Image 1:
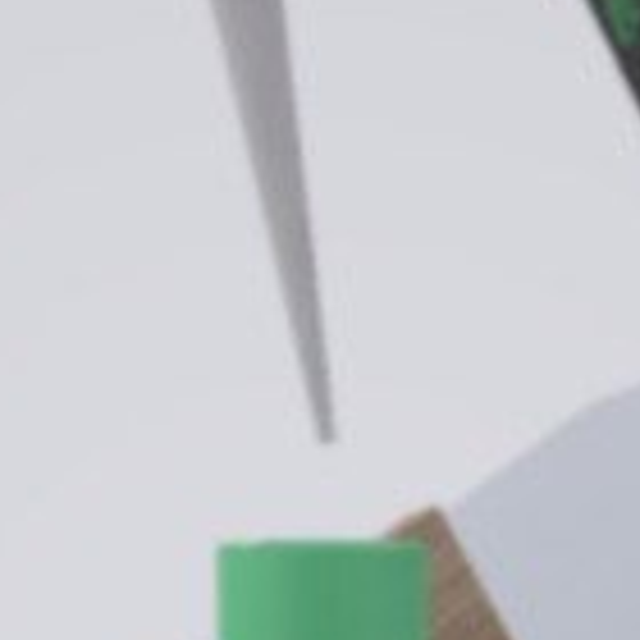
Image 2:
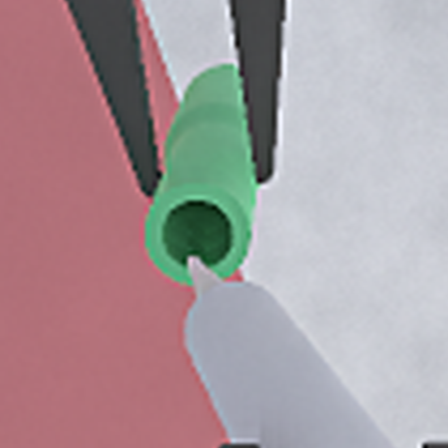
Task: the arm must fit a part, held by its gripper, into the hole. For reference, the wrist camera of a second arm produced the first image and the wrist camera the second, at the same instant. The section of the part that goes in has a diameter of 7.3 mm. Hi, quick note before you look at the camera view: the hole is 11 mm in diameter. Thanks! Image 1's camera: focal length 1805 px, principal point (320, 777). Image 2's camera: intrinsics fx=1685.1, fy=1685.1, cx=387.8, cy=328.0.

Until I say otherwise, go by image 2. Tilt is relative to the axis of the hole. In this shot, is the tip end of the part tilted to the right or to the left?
It's tilted to the left.
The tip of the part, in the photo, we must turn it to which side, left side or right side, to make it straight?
right
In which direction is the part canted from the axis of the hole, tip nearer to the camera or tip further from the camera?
further
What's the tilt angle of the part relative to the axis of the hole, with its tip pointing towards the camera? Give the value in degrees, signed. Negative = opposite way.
-7
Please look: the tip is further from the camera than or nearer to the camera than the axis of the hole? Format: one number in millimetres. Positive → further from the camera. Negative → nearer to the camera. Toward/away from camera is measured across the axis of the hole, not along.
2.1
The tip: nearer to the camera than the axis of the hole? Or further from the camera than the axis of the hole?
further
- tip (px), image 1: (328, 443)
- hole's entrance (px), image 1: (319, 544)
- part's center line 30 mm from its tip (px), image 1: (254, 40)
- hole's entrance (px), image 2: (197, 234)
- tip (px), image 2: (192, 261)
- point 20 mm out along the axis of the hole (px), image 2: (188, 269)
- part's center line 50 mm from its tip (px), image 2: (237, 333)
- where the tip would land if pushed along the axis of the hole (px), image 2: (195, 248)
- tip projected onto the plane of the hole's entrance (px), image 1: (328, 543)
